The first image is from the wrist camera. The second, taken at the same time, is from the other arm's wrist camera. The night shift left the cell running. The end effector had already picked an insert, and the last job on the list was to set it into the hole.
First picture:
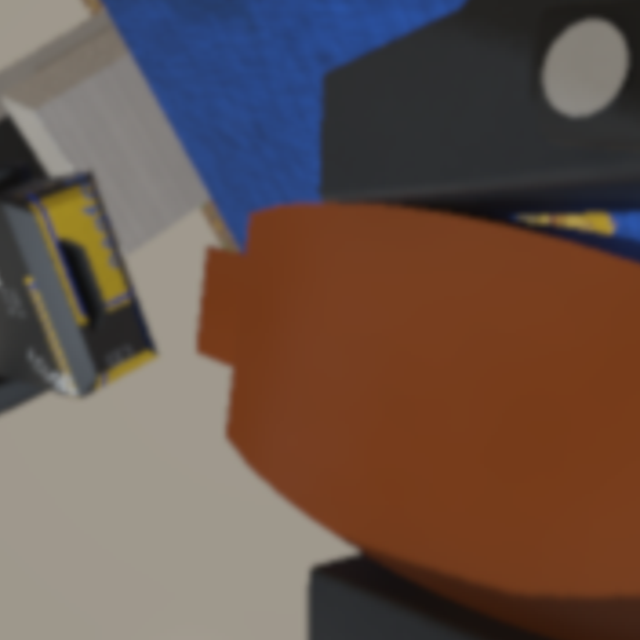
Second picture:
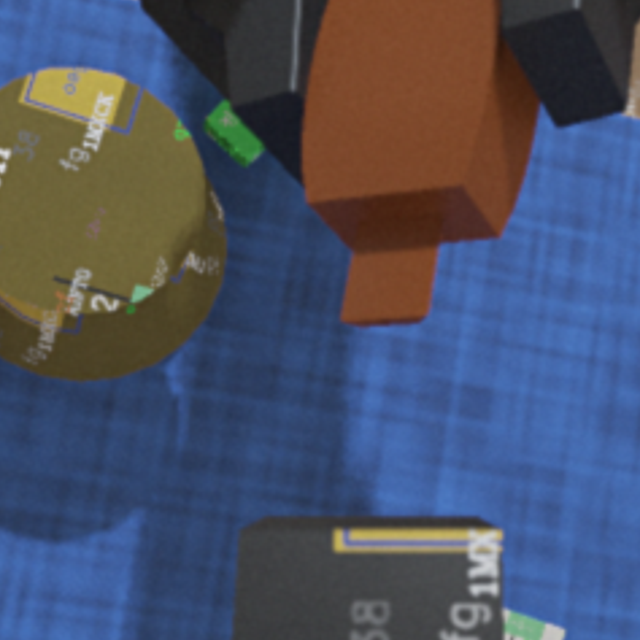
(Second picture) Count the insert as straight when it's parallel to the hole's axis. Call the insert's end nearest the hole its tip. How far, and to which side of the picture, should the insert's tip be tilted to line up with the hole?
8° to the right
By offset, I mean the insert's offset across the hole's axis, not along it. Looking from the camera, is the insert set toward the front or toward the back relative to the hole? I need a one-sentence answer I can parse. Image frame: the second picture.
It is set toward the back.
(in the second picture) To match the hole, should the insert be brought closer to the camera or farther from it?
Closer
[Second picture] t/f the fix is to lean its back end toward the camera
false
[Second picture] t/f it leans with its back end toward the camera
true
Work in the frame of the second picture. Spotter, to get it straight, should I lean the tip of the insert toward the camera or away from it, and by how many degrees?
Toward the camera, 3°
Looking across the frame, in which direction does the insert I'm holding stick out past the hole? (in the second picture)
To the right.
